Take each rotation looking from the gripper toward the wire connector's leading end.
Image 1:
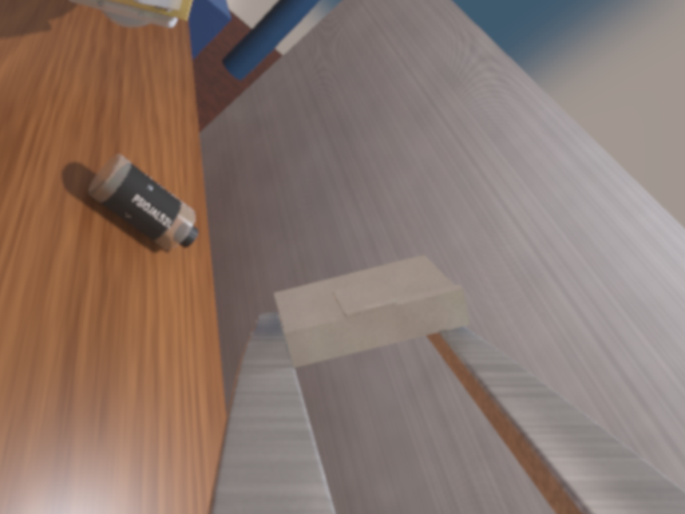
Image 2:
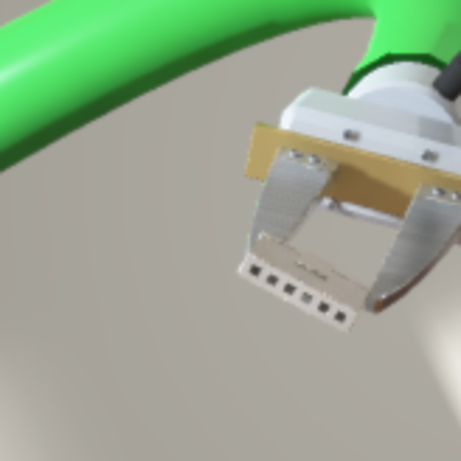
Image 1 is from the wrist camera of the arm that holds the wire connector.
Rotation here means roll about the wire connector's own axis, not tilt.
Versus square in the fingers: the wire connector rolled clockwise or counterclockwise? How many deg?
16° counterclockwise
